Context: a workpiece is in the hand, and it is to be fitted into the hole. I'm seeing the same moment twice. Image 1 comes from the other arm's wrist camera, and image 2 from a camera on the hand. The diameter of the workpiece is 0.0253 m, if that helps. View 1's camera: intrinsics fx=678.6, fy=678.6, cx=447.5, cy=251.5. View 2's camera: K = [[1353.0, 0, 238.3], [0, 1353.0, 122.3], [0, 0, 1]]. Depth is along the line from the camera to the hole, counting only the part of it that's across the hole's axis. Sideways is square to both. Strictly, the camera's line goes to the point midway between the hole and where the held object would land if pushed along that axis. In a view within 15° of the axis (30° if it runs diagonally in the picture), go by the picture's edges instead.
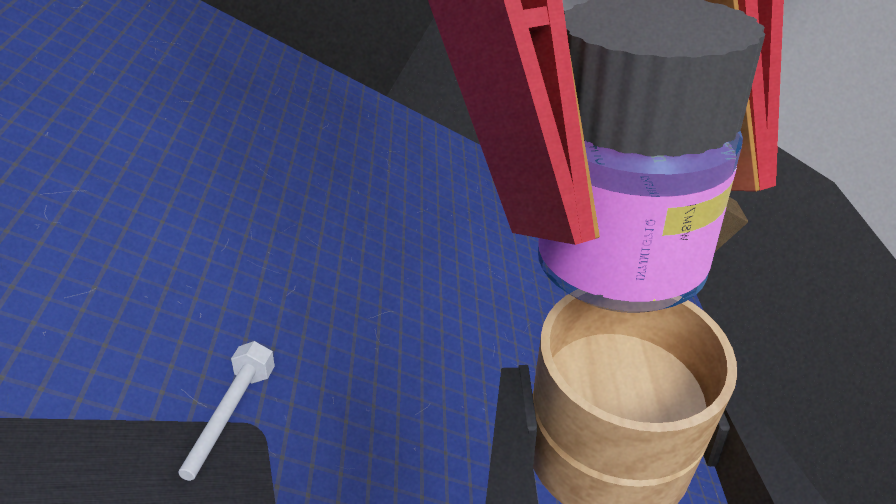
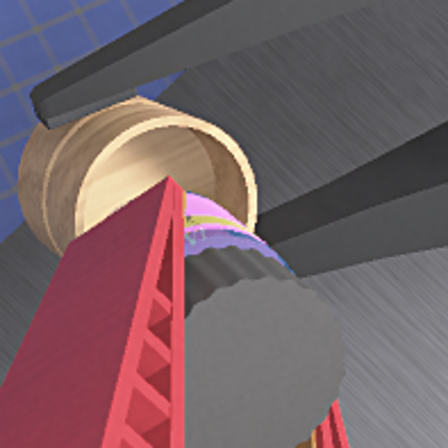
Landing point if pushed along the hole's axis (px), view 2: (131, 252)
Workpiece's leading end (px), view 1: (619, 267)
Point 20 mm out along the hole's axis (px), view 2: (226, 246)
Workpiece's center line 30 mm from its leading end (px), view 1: (649, 81)
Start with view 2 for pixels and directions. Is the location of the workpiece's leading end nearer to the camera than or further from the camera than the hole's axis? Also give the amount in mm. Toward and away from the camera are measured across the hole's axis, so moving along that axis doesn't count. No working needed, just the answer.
Nearer, 2.0 mm
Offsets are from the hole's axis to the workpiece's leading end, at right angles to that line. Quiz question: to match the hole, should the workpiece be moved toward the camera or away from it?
Away from it
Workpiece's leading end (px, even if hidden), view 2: (158, 270)
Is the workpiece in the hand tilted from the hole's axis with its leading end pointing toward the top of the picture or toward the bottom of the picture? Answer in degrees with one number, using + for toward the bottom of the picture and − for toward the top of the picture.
-5.8
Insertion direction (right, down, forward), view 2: [-0.44, -0.16, 0.88]
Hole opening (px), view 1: (636, 348)
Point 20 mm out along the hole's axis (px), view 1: (664, 254)
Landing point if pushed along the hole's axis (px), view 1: (608, 313)
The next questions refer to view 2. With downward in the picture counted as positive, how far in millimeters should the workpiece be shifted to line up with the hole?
-7.9 mm
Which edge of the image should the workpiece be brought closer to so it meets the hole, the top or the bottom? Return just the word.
top
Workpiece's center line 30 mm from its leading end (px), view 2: (231, 349)
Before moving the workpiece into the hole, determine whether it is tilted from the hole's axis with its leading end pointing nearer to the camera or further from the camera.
Further
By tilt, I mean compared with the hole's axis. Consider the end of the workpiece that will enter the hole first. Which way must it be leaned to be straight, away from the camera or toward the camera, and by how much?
Toward the camera, 2.9°
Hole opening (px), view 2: (168, 213)
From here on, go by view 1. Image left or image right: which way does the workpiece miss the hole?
Image left
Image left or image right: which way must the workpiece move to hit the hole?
Image right
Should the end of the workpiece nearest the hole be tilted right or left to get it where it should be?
left
